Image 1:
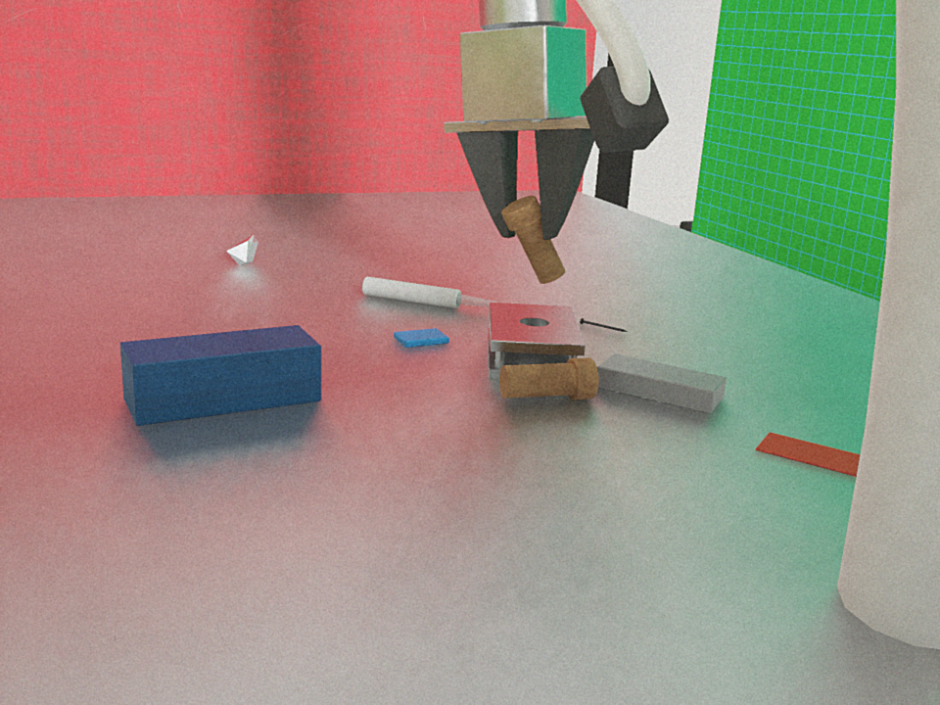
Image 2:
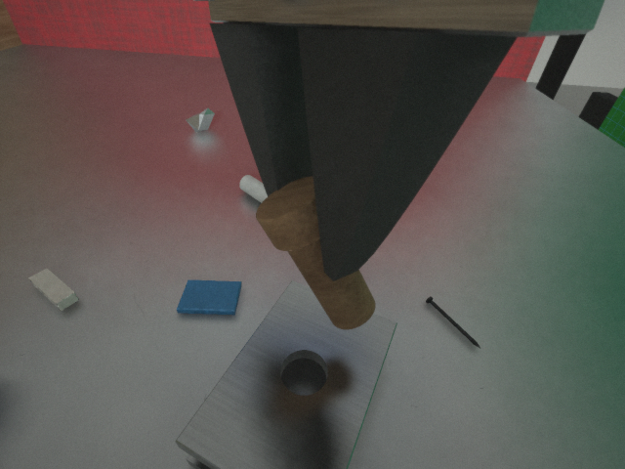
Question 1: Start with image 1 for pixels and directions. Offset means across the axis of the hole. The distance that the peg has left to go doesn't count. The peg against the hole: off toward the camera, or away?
away
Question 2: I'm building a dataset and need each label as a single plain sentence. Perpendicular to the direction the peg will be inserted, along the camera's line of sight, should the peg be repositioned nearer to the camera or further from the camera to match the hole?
It should be repositioned nearer to the camera.
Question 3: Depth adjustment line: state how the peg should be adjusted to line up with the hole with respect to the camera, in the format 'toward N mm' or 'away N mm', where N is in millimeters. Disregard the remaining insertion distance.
toward 16.9 mm
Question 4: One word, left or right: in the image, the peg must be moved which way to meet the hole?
left
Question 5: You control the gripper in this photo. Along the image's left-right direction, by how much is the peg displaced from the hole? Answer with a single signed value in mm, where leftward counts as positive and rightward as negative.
-8.2 mm
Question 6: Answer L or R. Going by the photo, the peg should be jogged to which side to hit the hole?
L
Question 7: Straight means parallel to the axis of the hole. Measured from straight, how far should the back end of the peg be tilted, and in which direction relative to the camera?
8.3°, away from the camera
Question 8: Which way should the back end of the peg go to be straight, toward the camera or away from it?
Away from the camera, by 8.3°.
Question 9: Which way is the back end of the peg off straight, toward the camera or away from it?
Toward the camera, by 8.3°.
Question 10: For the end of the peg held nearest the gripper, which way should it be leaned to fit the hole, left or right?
right
